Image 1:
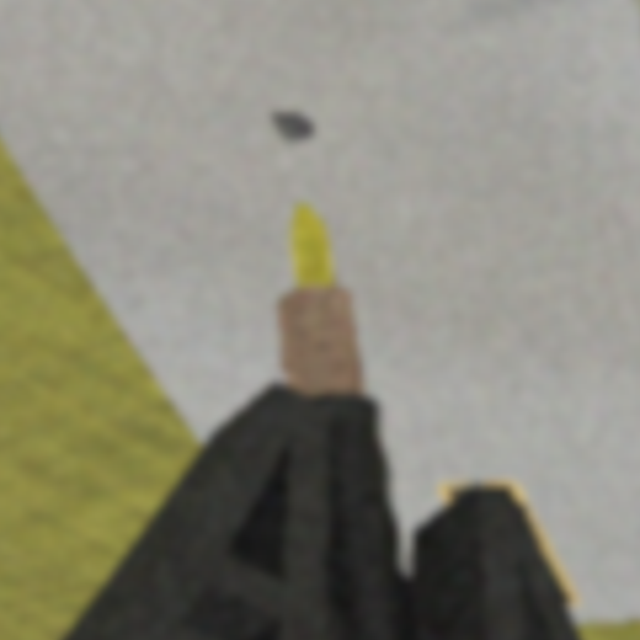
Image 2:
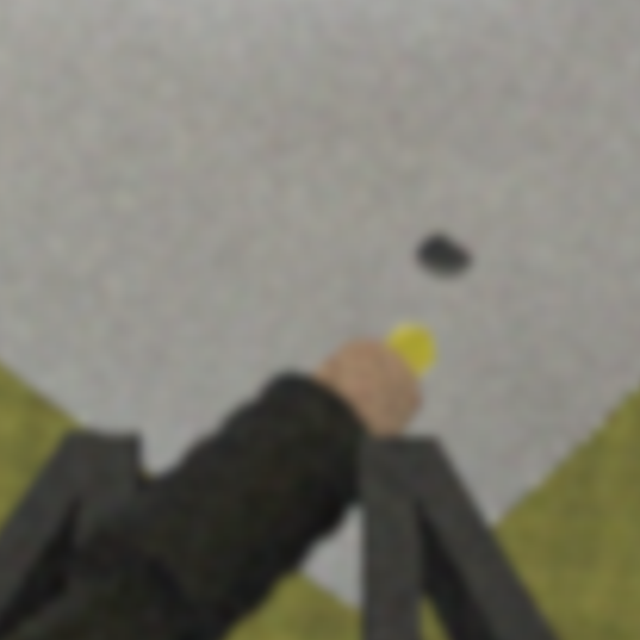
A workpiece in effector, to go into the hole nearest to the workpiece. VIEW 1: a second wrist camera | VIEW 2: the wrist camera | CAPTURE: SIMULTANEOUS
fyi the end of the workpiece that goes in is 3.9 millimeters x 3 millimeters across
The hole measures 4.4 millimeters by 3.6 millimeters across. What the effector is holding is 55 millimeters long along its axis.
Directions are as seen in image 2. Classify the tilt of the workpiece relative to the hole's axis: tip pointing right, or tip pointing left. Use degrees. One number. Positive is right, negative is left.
19

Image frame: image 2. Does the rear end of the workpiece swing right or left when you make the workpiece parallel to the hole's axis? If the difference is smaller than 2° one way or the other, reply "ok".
right

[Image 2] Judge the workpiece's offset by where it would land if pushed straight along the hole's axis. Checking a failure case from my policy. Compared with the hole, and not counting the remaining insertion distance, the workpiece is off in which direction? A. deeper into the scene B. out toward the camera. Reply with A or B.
A

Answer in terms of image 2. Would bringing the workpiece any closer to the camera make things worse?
No

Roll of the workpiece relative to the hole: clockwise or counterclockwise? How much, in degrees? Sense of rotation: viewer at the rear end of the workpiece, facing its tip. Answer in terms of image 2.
Can't tell exactly from this view: somewhere between 33° clockwise and 1° counterclockwise. I'd look again from closer, or from another side.

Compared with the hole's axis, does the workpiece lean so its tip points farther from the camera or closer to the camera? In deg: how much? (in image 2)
0°

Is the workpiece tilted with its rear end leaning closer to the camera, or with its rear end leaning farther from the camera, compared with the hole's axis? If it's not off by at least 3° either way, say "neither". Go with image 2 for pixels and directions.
neither
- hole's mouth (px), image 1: (290, 126)
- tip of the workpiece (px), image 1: (300, 206)
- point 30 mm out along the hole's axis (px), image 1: (231, 412)
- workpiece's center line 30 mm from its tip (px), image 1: (349, 542)
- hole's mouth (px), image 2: (445, 255)
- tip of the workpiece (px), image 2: (425, 335)
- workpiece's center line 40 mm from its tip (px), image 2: (168, 577)
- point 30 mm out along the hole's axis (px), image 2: (426, 434)
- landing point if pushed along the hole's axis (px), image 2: (431, 282)
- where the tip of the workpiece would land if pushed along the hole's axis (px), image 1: (317, 119)
